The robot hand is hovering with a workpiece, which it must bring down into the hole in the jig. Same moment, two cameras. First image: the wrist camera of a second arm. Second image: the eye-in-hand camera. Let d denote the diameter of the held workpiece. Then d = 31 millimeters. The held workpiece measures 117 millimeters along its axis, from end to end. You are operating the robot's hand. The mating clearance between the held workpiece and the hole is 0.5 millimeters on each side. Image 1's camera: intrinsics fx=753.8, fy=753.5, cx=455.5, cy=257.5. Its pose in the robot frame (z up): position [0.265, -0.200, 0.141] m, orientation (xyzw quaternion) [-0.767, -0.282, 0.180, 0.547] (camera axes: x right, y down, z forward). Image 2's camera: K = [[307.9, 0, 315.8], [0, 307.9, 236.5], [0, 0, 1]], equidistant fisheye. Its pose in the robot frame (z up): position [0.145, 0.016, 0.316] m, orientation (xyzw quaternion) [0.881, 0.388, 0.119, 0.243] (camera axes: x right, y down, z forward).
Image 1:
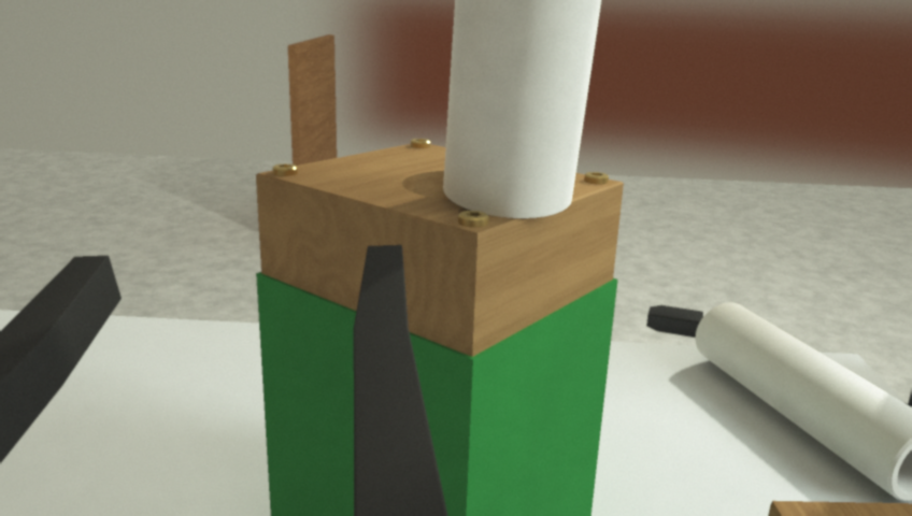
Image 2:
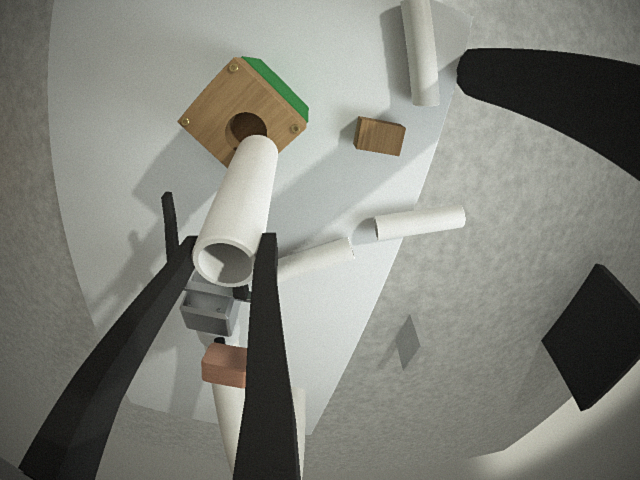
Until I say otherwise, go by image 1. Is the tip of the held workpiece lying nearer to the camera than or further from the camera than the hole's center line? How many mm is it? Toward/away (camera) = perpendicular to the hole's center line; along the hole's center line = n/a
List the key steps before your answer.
Image 1: leading end at [507, 191], hole at [463, 184]
Image 2: leading end at [257, 154], hole at [245, 133]
Let g be the gap along the axis, d the offset away from image 1's camera, and s the offset to the right in image 1
s ≈ 11.0 mm
In image 1 it looks -1.4 mm out along the axis: 0.97 g + 0.24 d - 0.01 s = -1.4
In image 2 it looks 5.9 mm out along the axis: 0.28 g - 0.79 d - 0.54 s = 5.9
Solving: g = 2.2 mm, d = -14.2 mm
Answer: 14.2 mm nearer
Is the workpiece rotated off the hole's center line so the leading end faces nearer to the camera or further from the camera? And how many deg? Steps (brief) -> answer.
If it were straight, the workpiece would be seen about 76° from end-on
It's seen about 69° from end-on
Its back end leans 76 - 69 = 7° nearer to the camera, so its leading end points further from the camera
Answer: 7° further
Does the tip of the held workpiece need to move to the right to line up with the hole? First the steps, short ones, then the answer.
Leading end at [507, 191], hole at [463, 184]
Gap along the axis ≈ 2.2 mm
Pushed straight in, it lands at [506, 200]
Its miss has a component of 43.9 px to the right
Scale that way ≈ 3.98 px/mm
Offset = 43.9 / 3.98 = 11.0 mm
Answer: No
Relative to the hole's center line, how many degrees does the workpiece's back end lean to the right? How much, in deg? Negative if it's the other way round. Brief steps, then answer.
Leading end at [507, 191]
30 mm back along its center line: [520, 67]
If it were straight, that would be at [514, 64]
The difference has a component of 5.4 px to the right
At about 4.44 px/mm, that's 5.4 / 4.44 = 1.2 mm
Its back end leans asin(1.2 / 30) = 2° that way, so its leading end points to the left
Answer: 2
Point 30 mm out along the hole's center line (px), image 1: [467, 66]
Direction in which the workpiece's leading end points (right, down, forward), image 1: [-0.07, 0.89, 0.45]
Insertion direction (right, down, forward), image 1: [-0.03, 0.94, 0.34]
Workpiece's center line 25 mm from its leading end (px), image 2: [252, 169]
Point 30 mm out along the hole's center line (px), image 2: [237, 143]
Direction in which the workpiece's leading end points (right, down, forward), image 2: [-0.04, -0.63, 0.78]
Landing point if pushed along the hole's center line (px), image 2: [257, 153]
